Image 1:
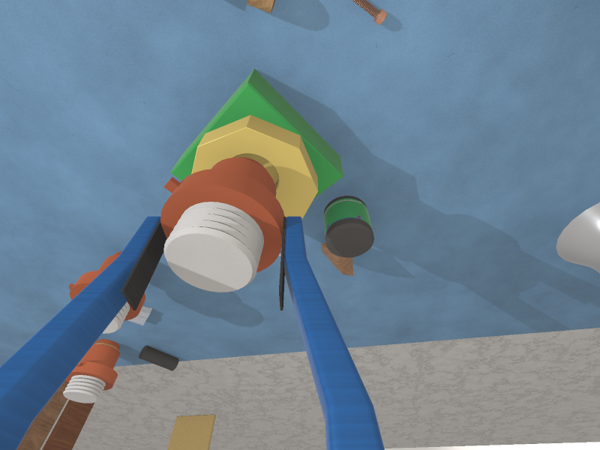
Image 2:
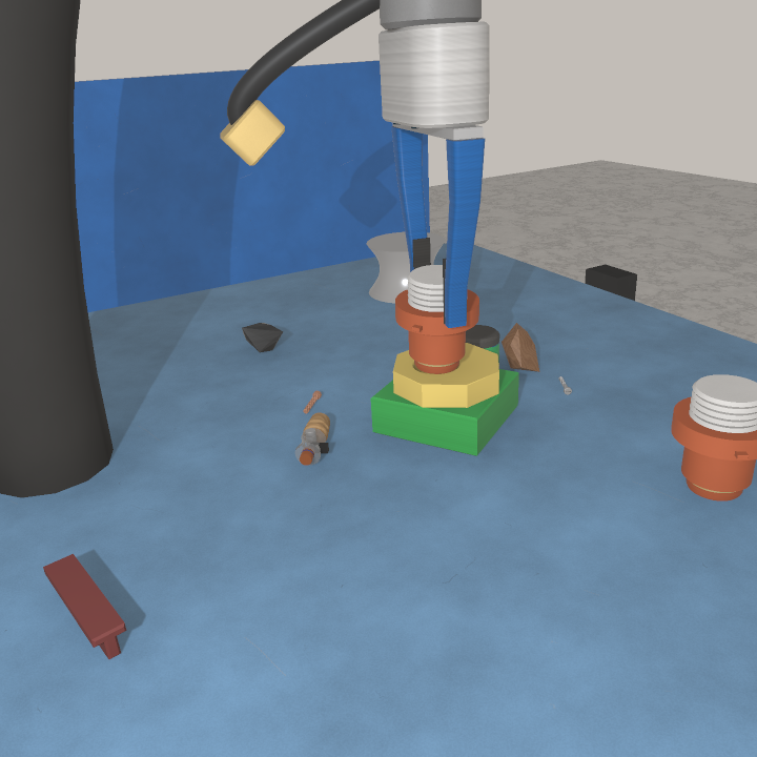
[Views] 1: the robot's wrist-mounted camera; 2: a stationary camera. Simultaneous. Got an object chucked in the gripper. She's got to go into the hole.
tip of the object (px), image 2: (436, 363)
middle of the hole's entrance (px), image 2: (436, 364)
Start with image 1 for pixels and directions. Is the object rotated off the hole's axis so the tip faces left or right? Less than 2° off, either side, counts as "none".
right
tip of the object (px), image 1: (245, 180)
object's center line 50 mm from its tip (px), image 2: (437, 295)
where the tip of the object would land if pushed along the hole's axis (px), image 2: (436, 366)
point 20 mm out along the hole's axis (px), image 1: (245, 199)
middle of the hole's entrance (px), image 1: (251, 179)
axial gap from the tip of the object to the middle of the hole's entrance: 2 mm
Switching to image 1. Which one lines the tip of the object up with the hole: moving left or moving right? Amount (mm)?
right, 3 mm
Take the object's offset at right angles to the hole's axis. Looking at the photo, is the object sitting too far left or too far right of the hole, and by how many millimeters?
Too far left, 3 mm
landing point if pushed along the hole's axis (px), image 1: (246, 178)
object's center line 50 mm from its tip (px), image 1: (219, 241)
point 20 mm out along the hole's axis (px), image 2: (435, 337)
